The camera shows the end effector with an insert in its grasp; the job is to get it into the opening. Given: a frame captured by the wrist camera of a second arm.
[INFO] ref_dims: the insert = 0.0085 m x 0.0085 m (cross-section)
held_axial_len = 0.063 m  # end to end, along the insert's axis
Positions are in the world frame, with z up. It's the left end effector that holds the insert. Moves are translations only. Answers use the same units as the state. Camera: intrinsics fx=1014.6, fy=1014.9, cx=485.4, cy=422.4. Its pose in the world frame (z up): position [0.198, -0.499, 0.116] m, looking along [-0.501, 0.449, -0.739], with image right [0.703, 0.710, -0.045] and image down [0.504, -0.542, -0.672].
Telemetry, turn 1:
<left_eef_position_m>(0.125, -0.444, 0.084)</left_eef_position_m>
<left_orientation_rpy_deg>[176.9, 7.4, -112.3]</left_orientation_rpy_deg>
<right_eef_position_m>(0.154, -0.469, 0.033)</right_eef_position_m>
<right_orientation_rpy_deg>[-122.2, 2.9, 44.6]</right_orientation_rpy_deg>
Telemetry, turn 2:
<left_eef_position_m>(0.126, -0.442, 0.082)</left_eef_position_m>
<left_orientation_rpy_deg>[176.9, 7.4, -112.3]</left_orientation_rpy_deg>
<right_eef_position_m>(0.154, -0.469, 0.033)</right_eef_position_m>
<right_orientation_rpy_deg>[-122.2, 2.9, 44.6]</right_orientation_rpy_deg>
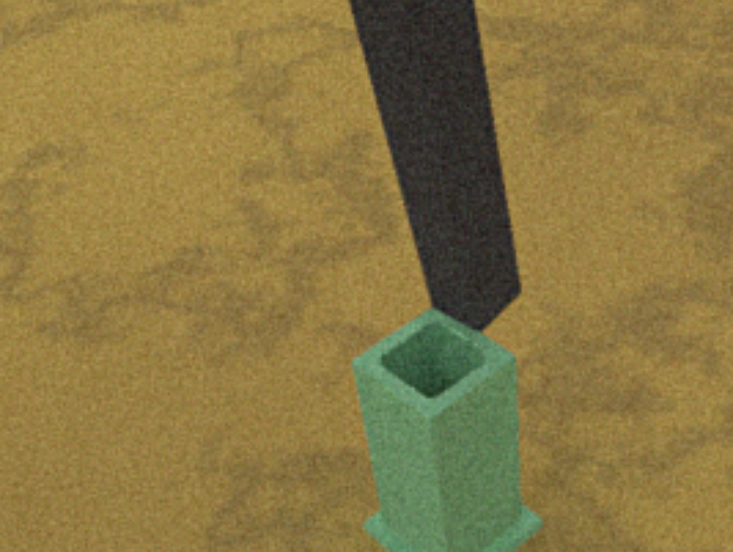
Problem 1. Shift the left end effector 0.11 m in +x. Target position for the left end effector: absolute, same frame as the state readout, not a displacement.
(0.236, -0.442, 0.082)
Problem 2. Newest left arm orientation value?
[176.9, 7.4, -112.3]
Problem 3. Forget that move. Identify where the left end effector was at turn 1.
(0.125, -0.444, 0.084)
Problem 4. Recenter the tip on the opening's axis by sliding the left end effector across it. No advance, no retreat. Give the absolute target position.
(0.129, -0.452, 0.082)
